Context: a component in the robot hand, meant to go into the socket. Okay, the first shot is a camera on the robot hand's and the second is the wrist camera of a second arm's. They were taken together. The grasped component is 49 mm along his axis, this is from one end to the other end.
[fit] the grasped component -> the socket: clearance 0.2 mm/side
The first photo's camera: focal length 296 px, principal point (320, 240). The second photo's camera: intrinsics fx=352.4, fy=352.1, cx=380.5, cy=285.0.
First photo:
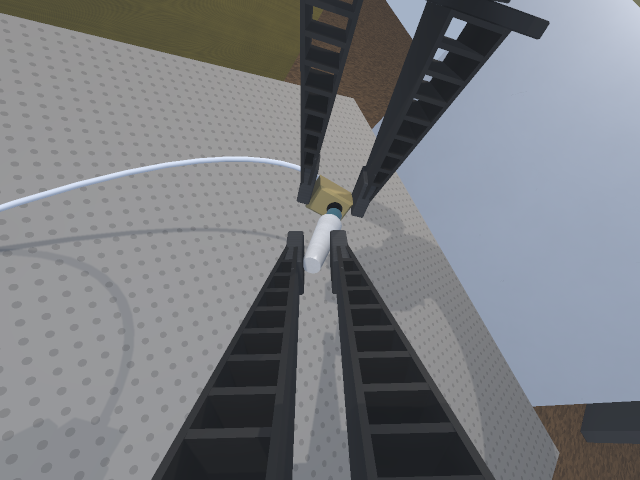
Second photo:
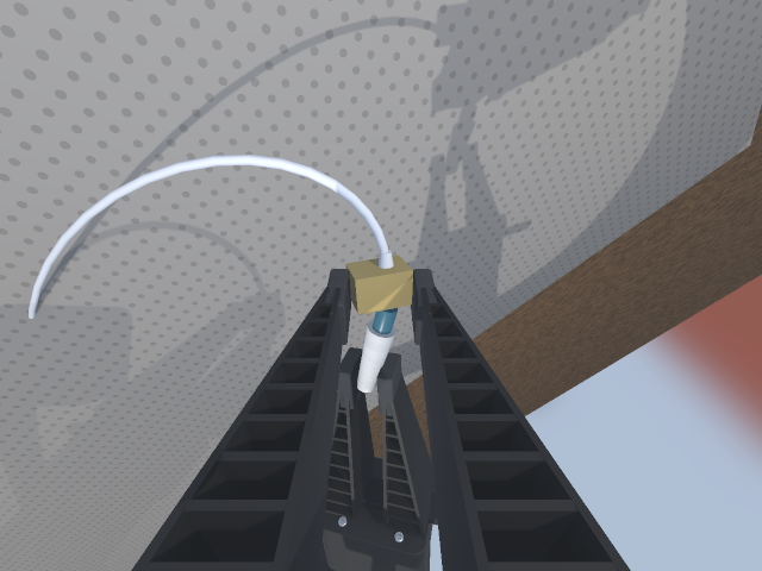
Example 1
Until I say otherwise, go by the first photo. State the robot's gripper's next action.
Swing the component's tail end 15° to the right and 3° away from the viewer, pivoting on its tip. Move the component 1.4 mm toward the viewer. Then guide it straight in.
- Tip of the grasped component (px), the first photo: (334, 214)
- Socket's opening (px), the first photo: (334, 209)
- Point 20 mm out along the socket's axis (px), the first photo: (336, 227)
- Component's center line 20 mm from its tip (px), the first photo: (326, 232)
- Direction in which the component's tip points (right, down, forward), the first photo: [0.25, -0.54, 0.81]
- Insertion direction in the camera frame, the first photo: [-0.02, -0.57, 0.82]
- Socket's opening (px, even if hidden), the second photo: (387, 300)
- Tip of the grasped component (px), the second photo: (388, 306)
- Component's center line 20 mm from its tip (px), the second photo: (378, 341)
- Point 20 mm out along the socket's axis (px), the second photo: (389, 339)
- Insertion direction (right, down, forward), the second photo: [-0.04, -0.89, -0.46]
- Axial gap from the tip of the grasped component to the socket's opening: 3.8 mm
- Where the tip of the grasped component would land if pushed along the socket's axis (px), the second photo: (387, 299)
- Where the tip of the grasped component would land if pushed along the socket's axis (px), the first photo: (334, 211)
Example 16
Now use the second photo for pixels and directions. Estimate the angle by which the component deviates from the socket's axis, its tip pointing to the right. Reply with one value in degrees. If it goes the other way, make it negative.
+15
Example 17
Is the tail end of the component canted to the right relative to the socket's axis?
No
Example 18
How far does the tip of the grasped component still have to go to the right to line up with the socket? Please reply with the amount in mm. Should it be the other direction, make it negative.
-0.1
